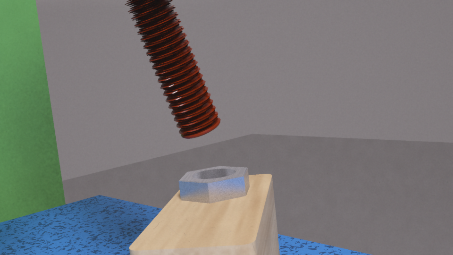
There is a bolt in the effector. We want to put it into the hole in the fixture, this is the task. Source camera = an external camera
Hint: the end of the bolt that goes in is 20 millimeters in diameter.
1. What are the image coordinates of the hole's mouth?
(213, 173)

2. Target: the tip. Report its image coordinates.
(201, 129)

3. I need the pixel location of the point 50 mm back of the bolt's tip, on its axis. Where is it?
(158, 26)

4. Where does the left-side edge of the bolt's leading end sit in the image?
(182, 136)

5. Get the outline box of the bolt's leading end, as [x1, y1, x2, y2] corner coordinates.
[182, 120, 219, 138]

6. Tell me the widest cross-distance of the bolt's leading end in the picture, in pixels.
39 px

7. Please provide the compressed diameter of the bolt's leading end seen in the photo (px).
12 px

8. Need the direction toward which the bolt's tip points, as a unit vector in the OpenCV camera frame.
[0.35, 0.88, 0.32]

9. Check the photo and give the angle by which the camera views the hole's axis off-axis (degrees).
78°

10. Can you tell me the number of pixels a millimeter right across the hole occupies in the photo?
2.2

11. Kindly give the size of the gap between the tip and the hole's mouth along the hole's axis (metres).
0.0212 m

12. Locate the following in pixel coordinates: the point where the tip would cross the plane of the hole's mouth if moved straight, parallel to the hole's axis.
(206, 174)

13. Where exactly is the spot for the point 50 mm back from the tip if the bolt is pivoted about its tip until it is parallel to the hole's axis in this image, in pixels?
(188, 18)

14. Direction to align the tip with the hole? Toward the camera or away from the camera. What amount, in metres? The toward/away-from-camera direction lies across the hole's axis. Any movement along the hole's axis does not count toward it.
Unclear from this view: somewhere between 0.0020 m toward and 0.0080 m away. I'd look again from closer, or from another side.

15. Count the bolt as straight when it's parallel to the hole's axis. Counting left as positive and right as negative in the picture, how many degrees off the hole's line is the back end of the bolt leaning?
15°

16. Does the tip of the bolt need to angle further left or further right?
Further left

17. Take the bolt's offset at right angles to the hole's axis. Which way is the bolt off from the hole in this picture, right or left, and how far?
Left, 3.5 mm

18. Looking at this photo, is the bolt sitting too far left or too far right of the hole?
It's sitting too far left.

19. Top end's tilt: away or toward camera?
toward

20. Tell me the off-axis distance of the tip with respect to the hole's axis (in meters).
0.0035 m
